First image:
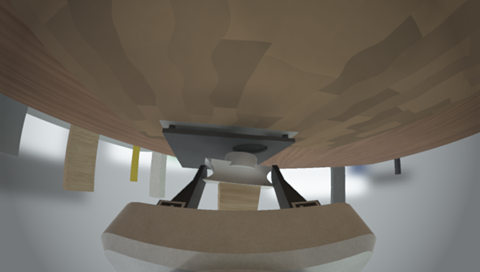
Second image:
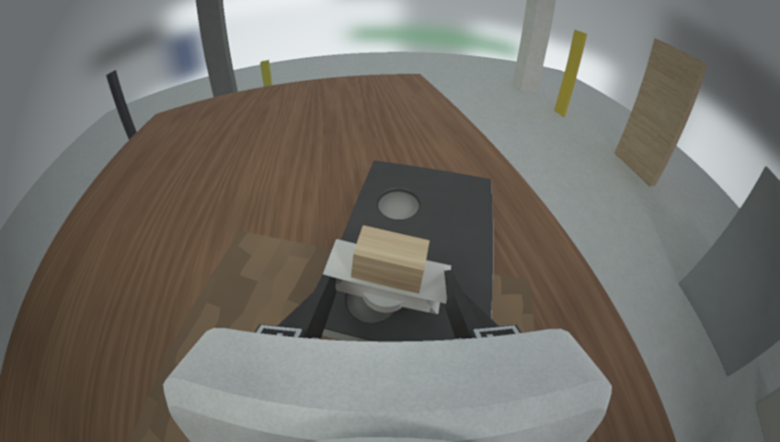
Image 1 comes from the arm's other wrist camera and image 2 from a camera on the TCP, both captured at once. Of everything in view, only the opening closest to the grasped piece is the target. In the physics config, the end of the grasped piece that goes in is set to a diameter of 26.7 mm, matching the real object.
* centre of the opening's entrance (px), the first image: [250, 149]
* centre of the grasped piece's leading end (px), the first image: [241, 156]
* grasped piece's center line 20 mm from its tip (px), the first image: [239, 180]
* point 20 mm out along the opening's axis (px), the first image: [250, 172]
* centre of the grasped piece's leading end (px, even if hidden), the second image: [385, 289]
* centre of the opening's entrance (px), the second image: [372, 297]
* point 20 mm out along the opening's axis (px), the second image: [369, 281]
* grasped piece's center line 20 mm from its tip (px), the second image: [388, 274]
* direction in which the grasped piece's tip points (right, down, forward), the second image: [-0.07, 0.59, 0.81]
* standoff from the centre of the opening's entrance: 6.0 mm
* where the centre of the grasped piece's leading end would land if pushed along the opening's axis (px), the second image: [385, 294]
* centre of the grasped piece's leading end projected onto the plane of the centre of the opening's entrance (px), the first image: [241, 149]

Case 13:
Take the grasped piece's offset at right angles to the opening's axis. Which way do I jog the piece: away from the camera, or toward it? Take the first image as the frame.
toward

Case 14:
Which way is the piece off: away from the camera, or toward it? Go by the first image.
away

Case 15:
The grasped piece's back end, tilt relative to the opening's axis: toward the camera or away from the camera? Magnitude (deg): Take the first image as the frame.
4° toward

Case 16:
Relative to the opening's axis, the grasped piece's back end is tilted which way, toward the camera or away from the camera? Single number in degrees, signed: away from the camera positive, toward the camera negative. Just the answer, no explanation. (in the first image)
-4

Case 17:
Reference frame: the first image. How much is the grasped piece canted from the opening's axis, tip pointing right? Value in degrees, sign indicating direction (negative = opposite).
4

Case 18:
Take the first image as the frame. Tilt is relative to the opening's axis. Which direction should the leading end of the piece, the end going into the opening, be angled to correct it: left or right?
left

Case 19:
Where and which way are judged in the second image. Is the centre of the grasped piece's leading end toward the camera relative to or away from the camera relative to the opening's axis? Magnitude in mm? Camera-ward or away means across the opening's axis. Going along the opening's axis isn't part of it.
1.2 mm away
